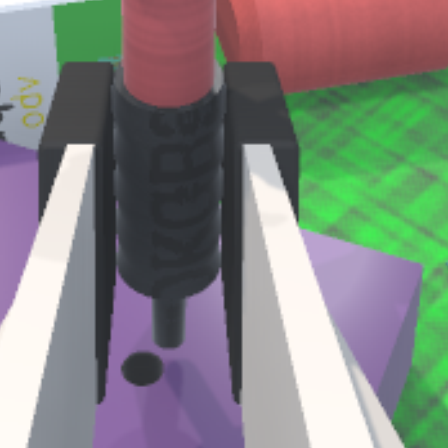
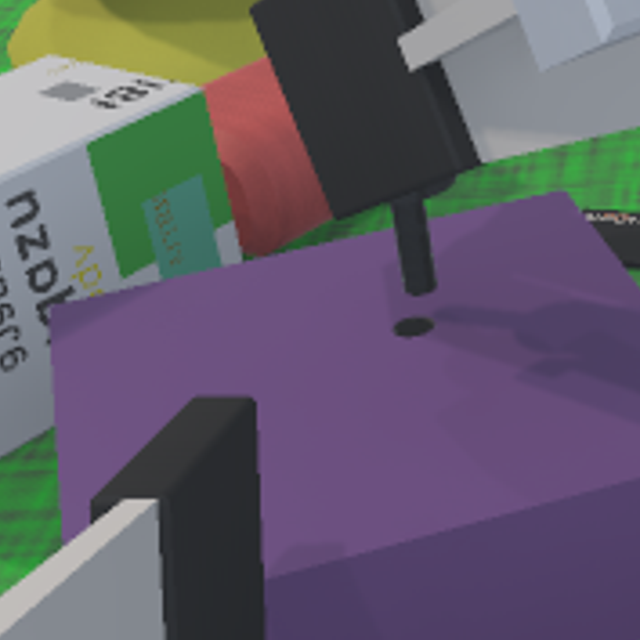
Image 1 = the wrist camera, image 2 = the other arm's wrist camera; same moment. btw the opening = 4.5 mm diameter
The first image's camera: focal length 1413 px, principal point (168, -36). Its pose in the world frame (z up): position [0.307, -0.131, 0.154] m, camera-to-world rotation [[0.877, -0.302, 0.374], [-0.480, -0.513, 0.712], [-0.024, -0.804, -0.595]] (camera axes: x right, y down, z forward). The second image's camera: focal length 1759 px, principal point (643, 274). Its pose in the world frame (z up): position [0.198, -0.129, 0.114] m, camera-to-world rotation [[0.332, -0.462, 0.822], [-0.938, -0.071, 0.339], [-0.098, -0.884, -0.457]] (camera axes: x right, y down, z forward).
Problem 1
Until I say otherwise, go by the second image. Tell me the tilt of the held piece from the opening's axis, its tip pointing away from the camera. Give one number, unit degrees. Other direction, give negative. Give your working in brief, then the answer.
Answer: If it were straight, the held piece would be seen about 63° from end-on
It's seen about 64° from end-on
Its top leans 64 - 63 = 1° further from the camera, so its tip points nearer to the camera
=> -1
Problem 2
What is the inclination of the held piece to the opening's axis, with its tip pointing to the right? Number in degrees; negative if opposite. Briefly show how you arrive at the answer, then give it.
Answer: Tip at (420, 288)
10 mm back along its center line: (408, 209)
If it were straight, that would be at (406, 210)
The difference has a component of 1.6 px to the right
At about 8.96 px/mm, that's 1.6 / 8.96 = 0.2 mm
Its top leans asin(0.2 / 10) = 1° that way, so its tip points to the left
=> -1
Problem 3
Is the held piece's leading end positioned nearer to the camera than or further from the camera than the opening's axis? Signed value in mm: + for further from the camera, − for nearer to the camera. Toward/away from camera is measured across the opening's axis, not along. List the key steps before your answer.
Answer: The second image: tip at (420, 288), opening at (414, 326)
The first image: tip at (168, 336), opening at (142, 368)
Let g be the gap along the axis, d the offset away from the second image's camera, and s the offset to the right in the second image
s ≈ 1.5 mm
In the second image it looks 4.2 mm out along the axis: 0.88 g + 0.47 d = 4.2
In the first image it looks 3.2 mm across the axis (right is positive): 0.56 d + 0.83 s = 3.2
Solving: g = 2.9 mm, d = 3.5 mm
=> +3.5
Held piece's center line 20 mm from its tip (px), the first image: (168, 215)
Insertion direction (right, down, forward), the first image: [0.02, 0.80, 0.59]
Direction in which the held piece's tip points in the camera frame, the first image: [0.00, 0.81, 0.59]
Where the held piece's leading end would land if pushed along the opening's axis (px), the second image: (424, 310)
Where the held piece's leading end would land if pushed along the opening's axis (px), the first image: (169, 352)
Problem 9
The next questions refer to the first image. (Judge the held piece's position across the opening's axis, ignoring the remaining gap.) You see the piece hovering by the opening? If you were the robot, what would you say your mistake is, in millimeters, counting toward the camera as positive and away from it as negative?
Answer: -2.1 mm
